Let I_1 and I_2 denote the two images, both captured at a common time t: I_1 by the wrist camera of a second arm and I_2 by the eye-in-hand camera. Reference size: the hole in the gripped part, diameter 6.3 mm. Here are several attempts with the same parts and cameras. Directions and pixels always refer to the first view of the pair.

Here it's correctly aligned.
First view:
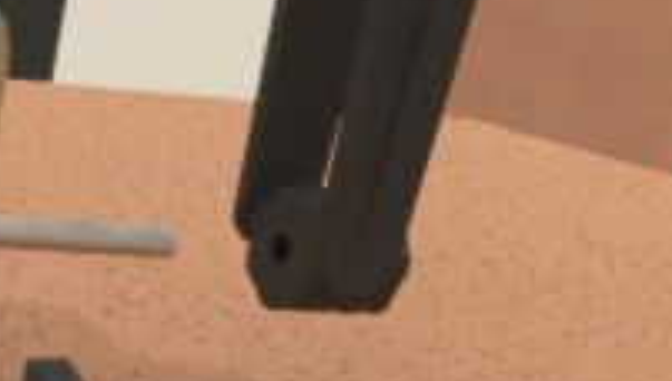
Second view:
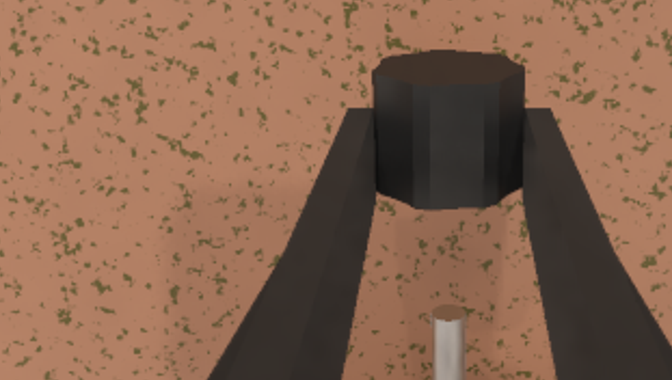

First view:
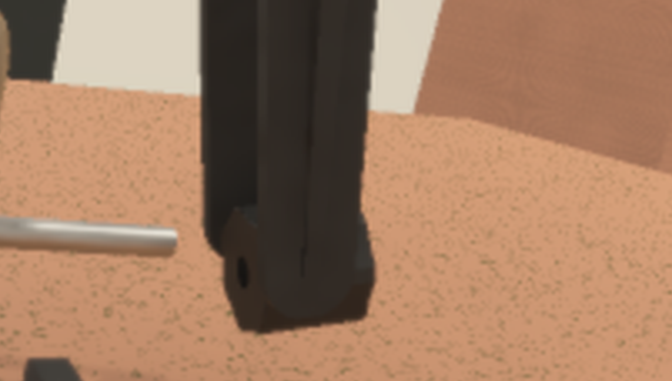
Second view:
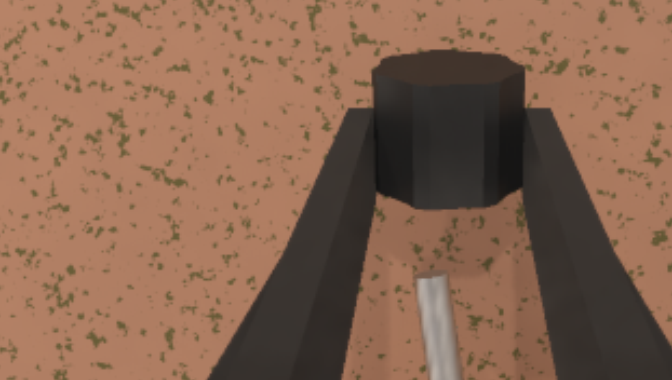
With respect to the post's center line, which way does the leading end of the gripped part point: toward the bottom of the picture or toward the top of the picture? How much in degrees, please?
11° down
